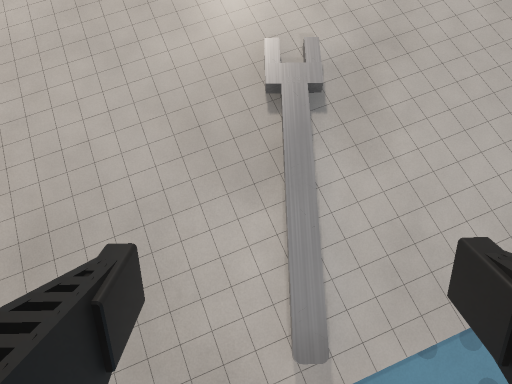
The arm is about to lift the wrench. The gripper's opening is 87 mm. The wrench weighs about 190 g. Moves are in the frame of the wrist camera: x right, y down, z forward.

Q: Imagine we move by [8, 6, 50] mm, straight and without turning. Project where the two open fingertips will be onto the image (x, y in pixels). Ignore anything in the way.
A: [197, 263] and [408, 259]

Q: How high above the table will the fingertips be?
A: 21 mm

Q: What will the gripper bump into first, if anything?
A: Nothing

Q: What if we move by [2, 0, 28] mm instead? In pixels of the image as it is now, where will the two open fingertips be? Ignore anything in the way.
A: [170, 256] and [415, 252]

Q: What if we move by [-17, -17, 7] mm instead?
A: [92, 212] and [383, 207]

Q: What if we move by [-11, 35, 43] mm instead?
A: [146, 337] and [366, 334]

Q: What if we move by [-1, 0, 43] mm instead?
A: [172, 250] and [393, 246]

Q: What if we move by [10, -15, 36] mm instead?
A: [197, 213] and [429, 209]

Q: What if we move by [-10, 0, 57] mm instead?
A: [158, 245] and [359, 241]

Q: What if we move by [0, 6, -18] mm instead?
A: [118, 315] and [491, 309]
